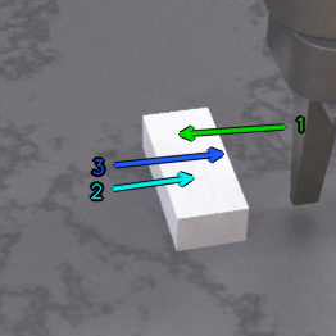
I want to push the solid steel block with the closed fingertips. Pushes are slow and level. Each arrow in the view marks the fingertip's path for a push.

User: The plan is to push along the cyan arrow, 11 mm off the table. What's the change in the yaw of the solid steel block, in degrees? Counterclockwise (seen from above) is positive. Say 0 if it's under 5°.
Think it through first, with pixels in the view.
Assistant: The push goes from (114, 188) to (190, 177).
In the view, it goes mostly right.
The center of mass is at (192, 176).
The push's line passes through the center of mass.
Pushing right, through the center of mass, slides it with almost no turn.
Answer: 0
